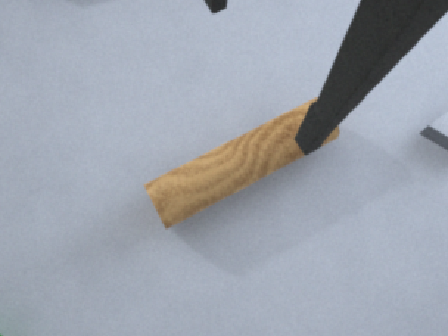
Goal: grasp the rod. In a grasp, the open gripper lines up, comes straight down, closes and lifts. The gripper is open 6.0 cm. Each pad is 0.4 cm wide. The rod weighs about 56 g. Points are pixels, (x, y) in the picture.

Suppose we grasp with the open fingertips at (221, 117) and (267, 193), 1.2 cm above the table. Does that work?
Yes
